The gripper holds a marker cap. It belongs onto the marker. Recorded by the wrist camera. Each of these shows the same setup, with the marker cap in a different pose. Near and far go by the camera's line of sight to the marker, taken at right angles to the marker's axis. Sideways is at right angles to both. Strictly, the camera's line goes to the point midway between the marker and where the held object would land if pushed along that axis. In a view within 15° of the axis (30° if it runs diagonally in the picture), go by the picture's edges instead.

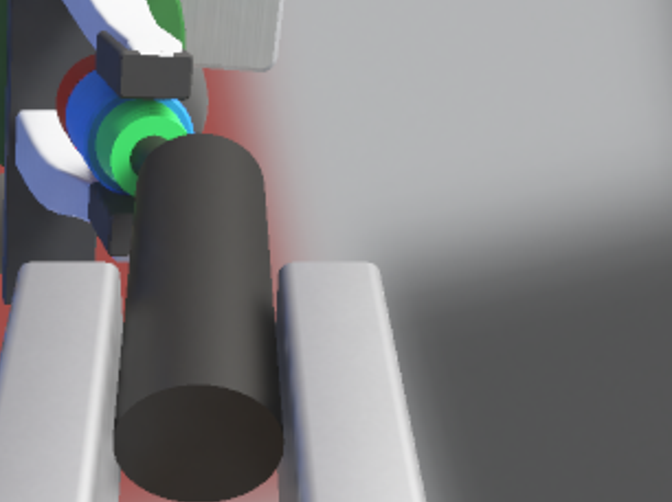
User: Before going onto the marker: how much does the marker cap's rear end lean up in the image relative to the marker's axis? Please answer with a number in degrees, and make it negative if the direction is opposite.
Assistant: -15
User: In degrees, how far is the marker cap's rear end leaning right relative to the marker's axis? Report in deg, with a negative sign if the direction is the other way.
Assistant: -15
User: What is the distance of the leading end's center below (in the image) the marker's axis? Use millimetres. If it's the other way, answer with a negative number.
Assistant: -1.3
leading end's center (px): [200, 188]
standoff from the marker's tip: 14.6 mm

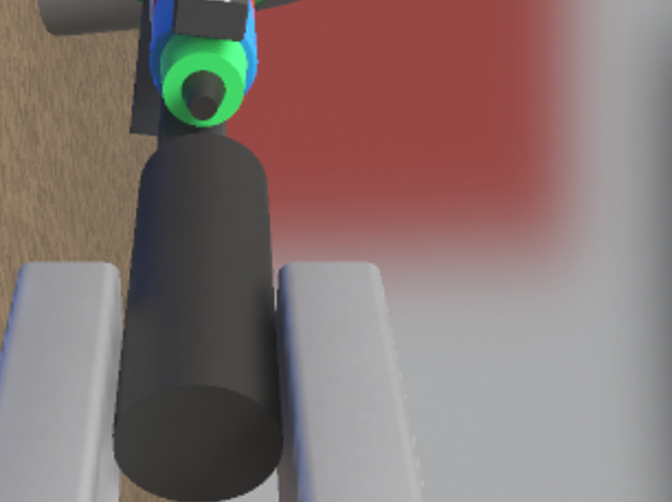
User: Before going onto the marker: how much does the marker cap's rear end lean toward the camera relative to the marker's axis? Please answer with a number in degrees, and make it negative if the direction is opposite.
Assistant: 0
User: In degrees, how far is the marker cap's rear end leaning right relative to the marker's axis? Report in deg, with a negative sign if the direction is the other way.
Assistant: -1
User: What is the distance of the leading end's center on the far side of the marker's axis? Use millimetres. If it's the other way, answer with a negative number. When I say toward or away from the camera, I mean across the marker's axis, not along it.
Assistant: -2.7
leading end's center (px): [203, 187]
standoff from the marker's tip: 27.6 mm

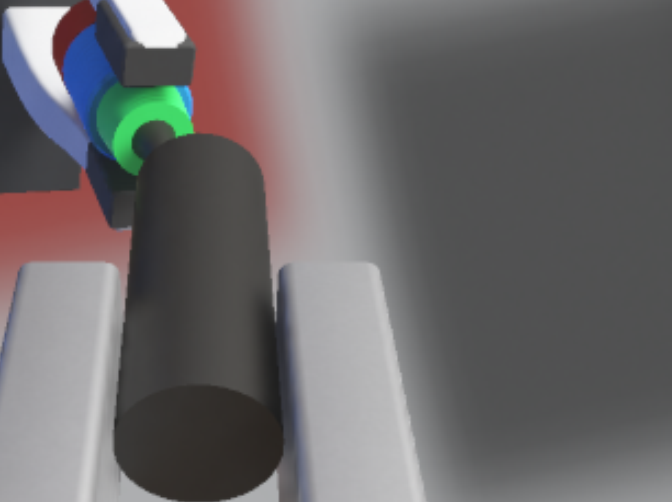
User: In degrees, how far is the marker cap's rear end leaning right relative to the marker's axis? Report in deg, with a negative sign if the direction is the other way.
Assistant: -16
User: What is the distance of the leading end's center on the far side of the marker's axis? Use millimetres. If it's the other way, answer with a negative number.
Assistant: -5.2
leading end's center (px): [200, 188]
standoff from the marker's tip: 19.0 mm

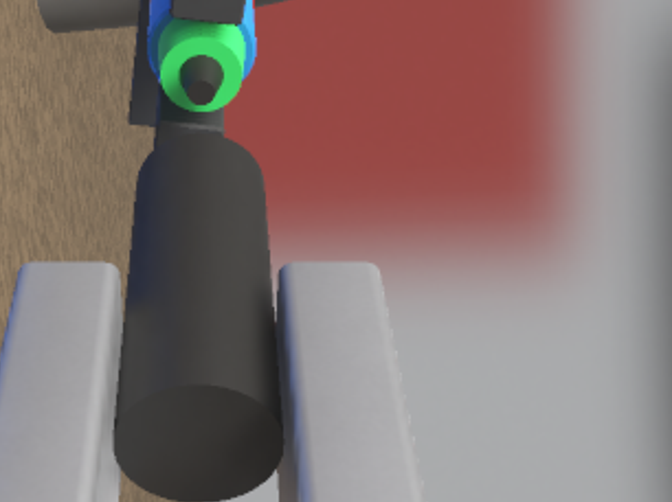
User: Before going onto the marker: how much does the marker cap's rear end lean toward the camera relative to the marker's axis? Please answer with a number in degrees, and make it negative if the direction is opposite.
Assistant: 0
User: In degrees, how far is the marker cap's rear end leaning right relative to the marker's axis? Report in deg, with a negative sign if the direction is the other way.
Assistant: 0
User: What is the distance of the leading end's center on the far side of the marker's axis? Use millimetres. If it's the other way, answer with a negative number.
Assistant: 0.0
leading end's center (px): [200, 188]
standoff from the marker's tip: 27.8 mm
